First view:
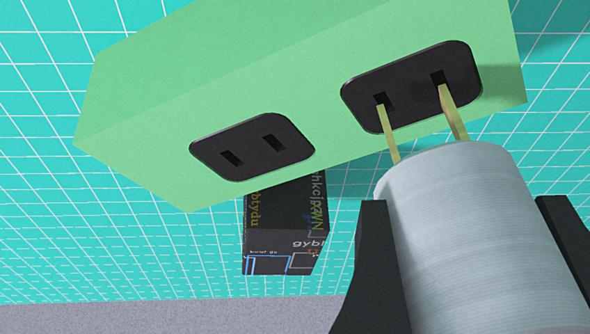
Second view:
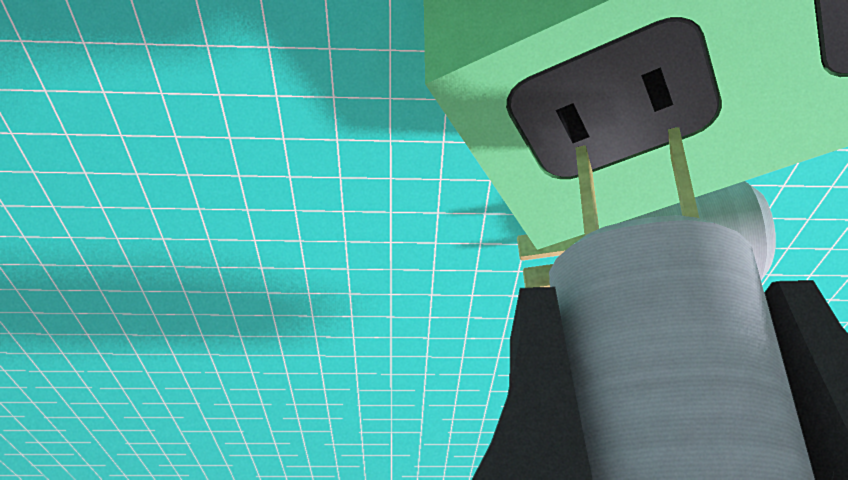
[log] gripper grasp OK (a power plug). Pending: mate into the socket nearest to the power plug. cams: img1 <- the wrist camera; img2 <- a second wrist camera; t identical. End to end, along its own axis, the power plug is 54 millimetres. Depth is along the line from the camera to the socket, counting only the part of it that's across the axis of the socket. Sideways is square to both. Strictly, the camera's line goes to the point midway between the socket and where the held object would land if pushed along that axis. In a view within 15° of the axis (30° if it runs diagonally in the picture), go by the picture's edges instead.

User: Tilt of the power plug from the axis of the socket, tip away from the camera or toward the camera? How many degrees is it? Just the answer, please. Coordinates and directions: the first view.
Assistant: Away, 4 degrees
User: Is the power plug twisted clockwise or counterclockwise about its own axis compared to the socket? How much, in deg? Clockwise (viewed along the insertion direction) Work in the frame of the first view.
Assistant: Clockwise, 9 degrees
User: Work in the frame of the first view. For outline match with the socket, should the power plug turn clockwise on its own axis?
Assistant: No
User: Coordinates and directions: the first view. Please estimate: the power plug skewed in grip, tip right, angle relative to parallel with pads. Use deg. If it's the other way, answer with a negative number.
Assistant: -4
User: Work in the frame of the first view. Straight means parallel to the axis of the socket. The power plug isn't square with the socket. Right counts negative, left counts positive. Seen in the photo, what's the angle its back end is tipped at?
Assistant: -5°
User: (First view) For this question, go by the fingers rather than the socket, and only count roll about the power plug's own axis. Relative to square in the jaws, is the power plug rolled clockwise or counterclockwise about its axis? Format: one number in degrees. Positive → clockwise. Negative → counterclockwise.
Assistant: -20
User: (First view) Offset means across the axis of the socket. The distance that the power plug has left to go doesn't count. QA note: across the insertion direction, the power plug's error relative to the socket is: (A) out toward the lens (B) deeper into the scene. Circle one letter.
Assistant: A
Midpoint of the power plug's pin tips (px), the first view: (412, 103)
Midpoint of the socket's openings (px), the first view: (411, 93)
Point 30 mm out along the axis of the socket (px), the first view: (440, 214)
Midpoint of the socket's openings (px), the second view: (614, 107)
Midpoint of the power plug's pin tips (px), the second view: (628, 150)
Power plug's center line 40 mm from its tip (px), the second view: (671, 417)
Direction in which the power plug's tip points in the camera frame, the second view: [0.05, -0.82, 0.57]
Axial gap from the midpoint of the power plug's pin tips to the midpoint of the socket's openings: 5.8 mm
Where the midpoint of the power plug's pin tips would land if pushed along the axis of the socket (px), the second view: (620, 123)
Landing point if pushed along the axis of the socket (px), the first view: (407, 83)
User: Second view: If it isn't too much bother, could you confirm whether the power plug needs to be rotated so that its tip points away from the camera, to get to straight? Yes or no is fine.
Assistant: Yes
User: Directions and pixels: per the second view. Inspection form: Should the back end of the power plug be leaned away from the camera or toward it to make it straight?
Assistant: The back end should be leaned 3° toward the camera.
